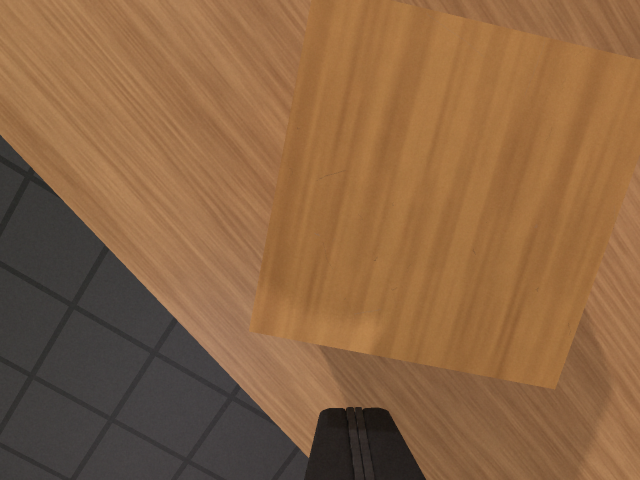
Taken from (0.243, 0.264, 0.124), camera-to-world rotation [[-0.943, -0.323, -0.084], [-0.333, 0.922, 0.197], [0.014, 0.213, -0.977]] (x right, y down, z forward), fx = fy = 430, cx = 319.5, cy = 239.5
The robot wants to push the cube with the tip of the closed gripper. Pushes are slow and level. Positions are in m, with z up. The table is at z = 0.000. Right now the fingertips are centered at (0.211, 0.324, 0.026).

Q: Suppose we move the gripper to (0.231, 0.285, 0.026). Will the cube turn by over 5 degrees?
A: Yes

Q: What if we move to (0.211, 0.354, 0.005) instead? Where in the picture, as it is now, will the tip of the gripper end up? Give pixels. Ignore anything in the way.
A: (315, 451)

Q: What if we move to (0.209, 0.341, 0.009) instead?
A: (335, 430)
